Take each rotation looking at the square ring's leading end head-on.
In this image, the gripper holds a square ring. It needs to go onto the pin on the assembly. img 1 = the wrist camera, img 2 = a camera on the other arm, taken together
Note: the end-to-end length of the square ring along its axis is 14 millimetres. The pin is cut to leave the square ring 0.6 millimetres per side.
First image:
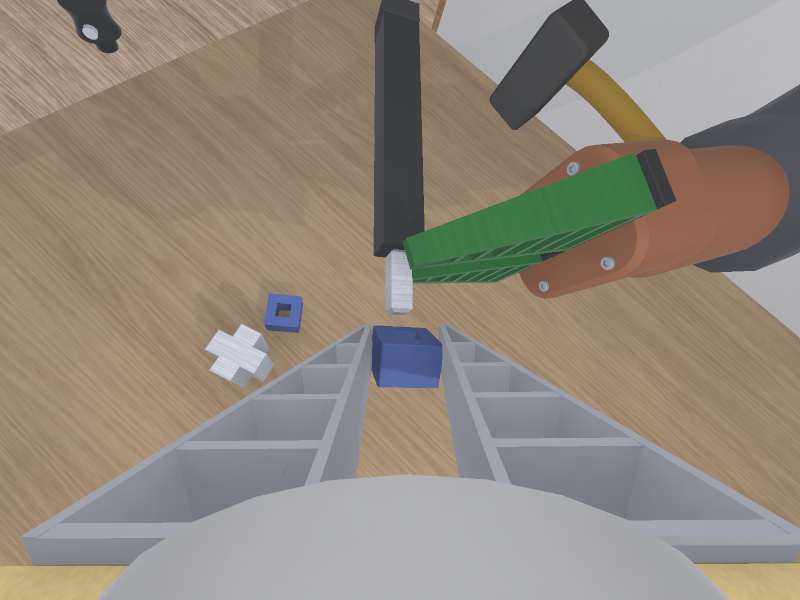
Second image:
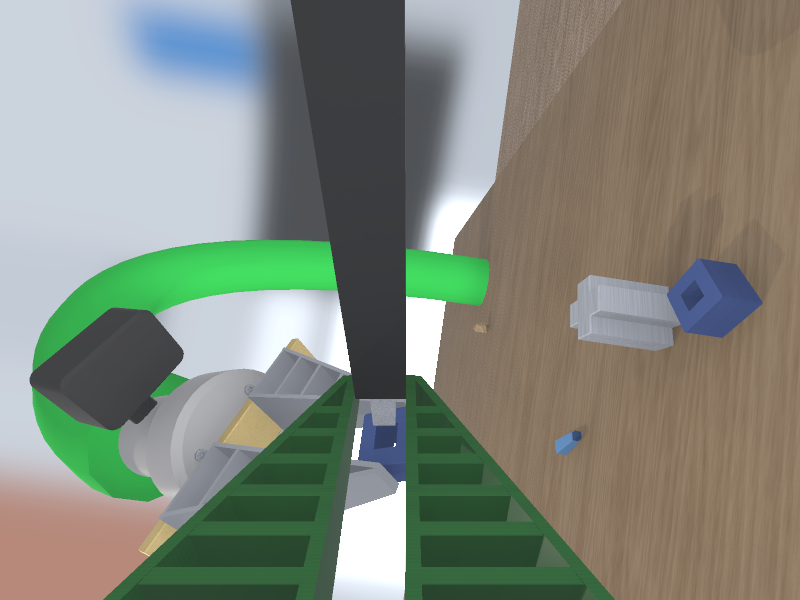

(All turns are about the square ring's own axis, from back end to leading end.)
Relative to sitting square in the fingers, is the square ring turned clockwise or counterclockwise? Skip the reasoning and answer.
Counterclockwise
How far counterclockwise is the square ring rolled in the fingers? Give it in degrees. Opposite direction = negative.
13.5
